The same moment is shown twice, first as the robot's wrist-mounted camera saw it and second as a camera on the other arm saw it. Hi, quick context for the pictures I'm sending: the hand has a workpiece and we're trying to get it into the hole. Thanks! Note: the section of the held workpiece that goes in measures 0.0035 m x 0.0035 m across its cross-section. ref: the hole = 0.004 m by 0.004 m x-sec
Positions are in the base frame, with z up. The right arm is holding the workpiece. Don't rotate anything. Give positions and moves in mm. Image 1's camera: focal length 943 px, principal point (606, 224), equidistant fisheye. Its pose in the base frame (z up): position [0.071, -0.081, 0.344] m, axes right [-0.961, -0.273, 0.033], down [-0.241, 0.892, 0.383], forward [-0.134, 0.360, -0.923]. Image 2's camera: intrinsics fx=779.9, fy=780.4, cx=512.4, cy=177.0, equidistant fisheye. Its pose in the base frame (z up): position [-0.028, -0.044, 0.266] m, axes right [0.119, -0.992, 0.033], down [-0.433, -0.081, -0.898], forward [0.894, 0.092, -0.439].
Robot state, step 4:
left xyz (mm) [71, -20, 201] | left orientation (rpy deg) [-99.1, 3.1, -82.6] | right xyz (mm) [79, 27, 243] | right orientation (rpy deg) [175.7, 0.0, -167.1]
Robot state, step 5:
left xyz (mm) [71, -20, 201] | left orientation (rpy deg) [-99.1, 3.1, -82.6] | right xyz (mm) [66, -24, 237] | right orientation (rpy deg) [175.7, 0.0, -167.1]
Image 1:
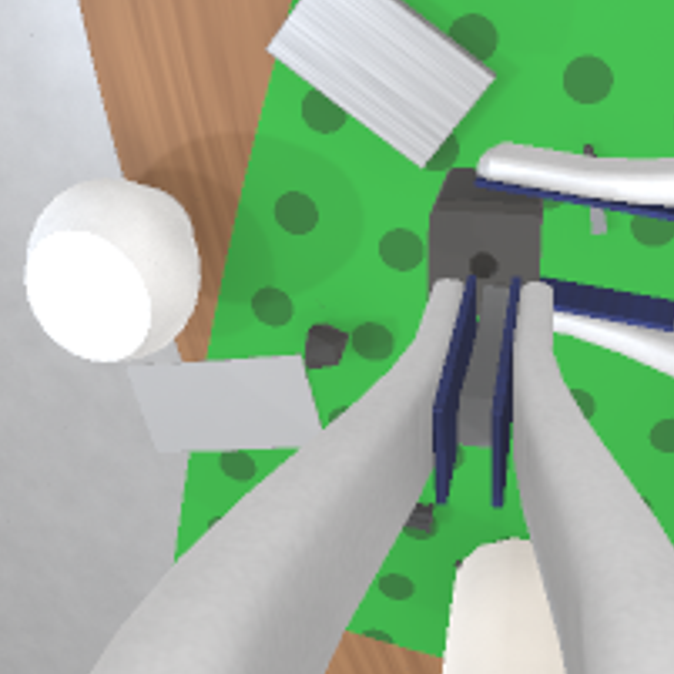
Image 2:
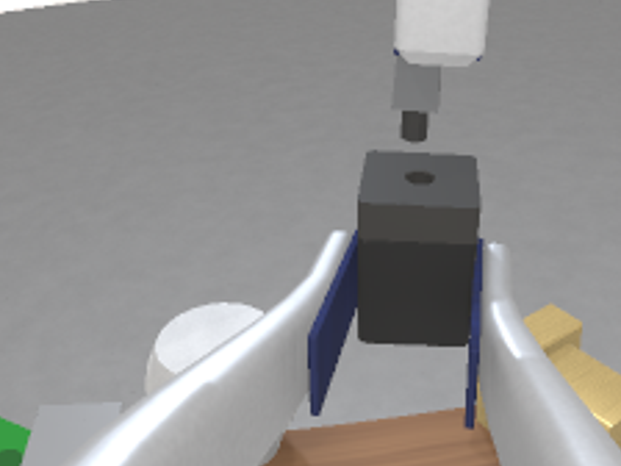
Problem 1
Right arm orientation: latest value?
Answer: [175.7, 0.0, -167.1]
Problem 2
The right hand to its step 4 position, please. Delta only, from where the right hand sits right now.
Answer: [13, 51, 6]
